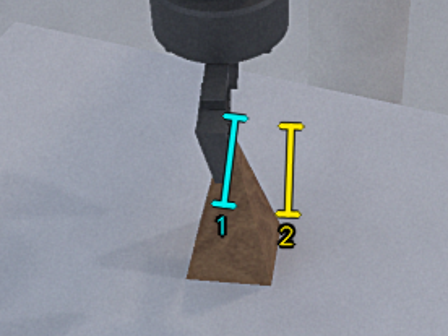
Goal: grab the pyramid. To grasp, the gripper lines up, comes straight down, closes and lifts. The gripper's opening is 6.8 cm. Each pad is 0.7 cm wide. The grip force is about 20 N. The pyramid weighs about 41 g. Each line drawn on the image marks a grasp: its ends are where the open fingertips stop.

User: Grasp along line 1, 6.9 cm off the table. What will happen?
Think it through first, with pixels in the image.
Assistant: Open fingertips: [223, 204] and [235, 117]
Way in: clear.
The fingers overlap it by 1.3 cm from their tips.
Width at the pads: 1.2 cm
Once gripped, the pads press on it about 15° from head-on.
Weight: about 41 g
Center of mass: [232, 222], 0.0 cm horizontally from the middle of where it's gripped
The pads can hold that.
Answer: It's held firmly, and lifts cleanly.
